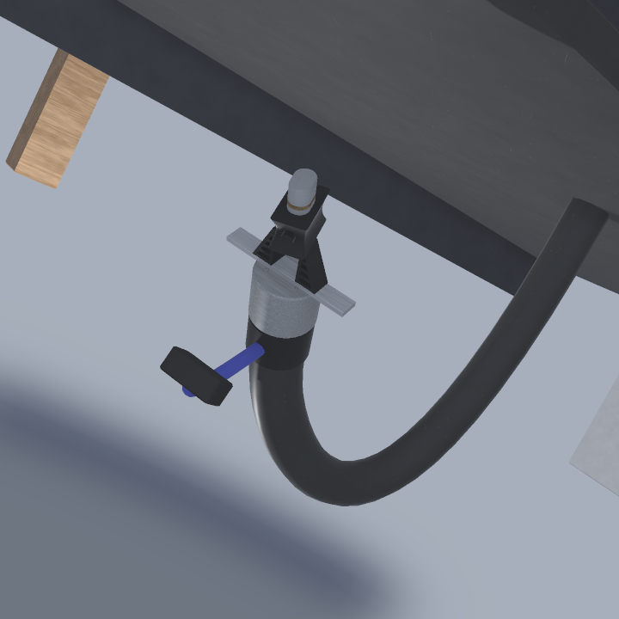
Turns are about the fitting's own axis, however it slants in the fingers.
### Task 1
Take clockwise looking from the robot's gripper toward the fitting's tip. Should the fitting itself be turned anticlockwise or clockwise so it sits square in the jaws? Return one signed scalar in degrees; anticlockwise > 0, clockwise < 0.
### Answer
17.6

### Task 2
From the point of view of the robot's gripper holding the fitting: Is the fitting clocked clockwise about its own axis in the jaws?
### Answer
yes

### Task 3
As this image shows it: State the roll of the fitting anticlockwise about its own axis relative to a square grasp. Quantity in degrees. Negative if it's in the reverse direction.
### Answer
17.6

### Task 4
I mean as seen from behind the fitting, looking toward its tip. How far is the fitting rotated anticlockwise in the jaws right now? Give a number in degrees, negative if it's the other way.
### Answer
-17.6
